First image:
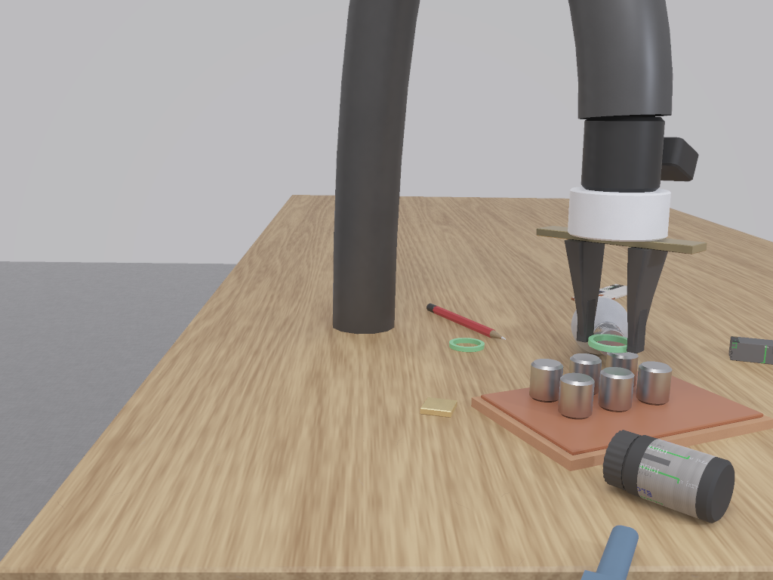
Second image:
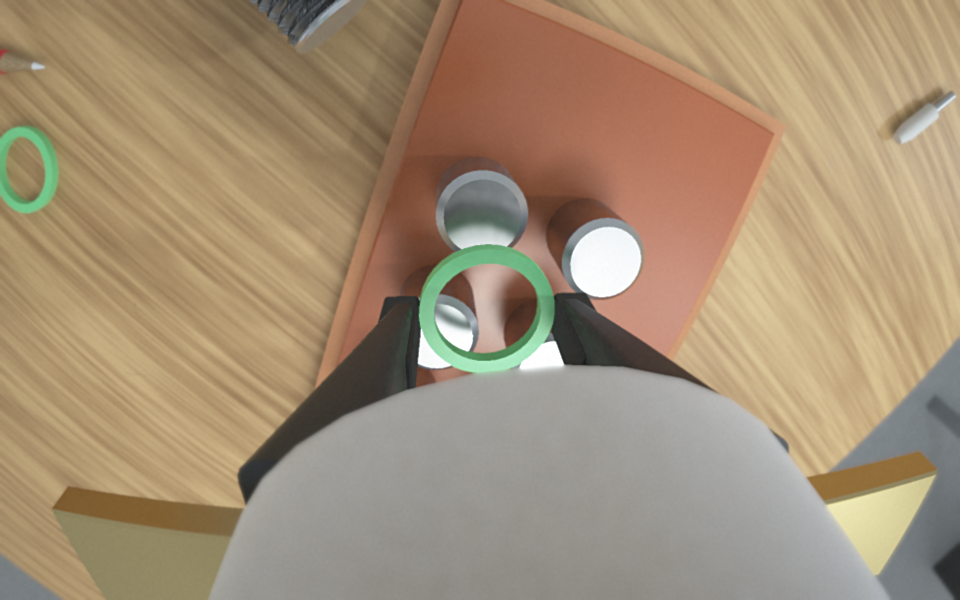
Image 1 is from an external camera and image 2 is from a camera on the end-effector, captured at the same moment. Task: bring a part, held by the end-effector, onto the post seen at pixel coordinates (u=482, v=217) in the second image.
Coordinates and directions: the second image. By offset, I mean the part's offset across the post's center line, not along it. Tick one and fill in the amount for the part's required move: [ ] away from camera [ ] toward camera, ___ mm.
Toward camera, 20.6 mm

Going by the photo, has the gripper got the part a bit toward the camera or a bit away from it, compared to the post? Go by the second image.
A bit away from the camera, 20.6 mm.
